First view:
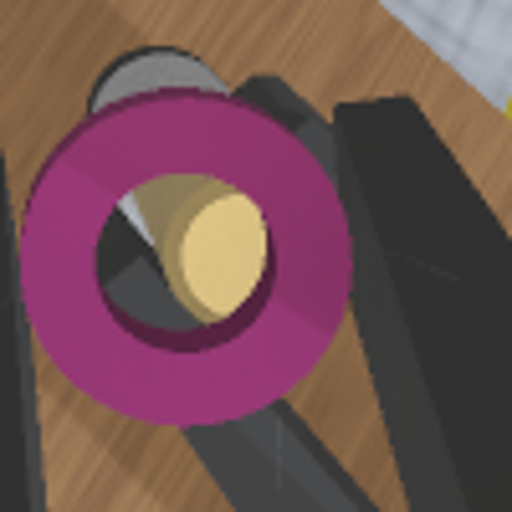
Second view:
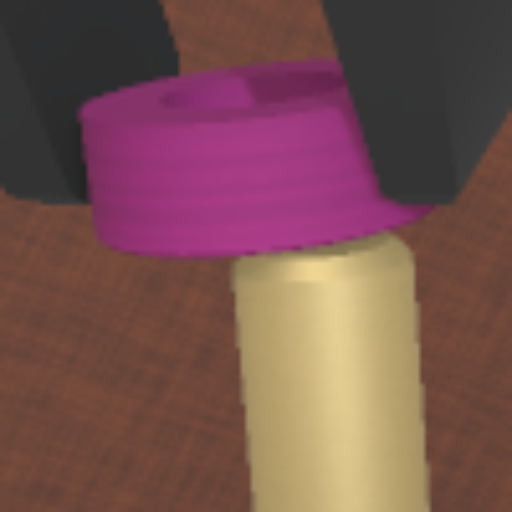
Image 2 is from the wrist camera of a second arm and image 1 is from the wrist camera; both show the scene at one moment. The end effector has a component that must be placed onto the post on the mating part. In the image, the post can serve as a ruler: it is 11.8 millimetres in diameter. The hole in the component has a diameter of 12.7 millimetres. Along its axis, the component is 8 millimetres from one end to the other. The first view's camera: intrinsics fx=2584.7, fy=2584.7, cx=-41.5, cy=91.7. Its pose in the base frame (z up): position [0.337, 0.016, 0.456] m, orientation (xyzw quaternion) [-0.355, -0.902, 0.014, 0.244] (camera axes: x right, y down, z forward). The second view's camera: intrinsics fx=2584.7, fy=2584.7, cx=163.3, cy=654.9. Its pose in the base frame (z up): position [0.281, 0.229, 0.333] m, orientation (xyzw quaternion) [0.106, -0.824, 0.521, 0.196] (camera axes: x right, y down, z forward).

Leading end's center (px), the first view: [178, 244]
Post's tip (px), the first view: [245, 256]
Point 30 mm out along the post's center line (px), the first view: [293, 333]
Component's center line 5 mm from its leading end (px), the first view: [182, 255]
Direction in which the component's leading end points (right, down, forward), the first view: [0.03, -0.10, 0.99]
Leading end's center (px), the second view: [268, 217]
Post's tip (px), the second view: [320, 242]
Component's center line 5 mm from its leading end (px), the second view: [261, 142]
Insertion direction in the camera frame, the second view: [0.10, 0.93, 0.36]
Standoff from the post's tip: 1.1 mm
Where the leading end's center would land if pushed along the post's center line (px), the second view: [270, 234]
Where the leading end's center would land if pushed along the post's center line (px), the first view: [177, 242]
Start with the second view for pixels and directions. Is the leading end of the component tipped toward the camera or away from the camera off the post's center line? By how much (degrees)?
0°
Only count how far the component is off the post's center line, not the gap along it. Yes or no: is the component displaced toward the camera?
No
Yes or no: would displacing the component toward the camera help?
Yes
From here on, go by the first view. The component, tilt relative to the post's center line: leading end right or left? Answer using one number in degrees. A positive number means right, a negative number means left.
1
